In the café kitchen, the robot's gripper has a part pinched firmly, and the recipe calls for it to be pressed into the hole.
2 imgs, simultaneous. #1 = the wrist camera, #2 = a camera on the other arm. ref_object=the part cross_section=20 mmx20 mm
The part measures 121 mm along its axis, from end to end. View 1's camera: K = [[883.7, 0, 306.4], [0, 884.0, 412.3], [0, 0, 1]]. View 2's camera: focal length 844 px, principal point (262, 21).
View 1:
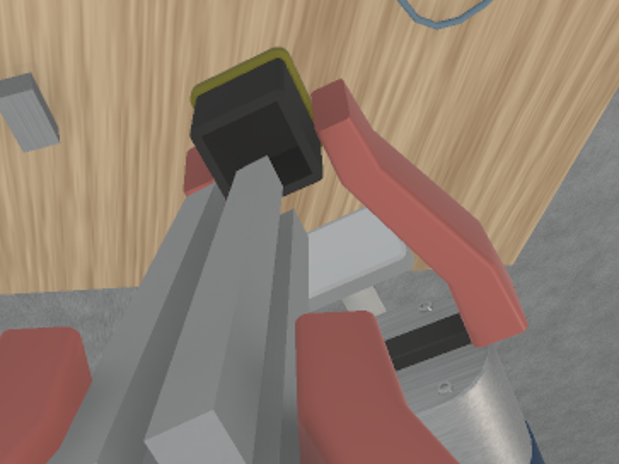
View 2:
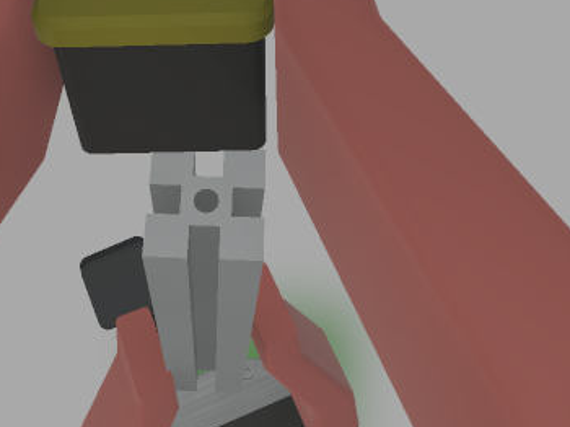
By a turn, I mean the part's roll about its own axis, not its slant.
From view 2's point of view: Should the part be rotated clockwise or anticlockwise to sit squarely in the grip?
anticlockwise

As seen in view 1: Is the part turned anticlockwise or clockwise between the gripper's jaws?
anticlockwise

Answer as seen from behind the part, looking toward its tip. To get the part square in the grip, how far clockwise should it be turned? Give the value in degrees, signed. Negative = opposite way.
23
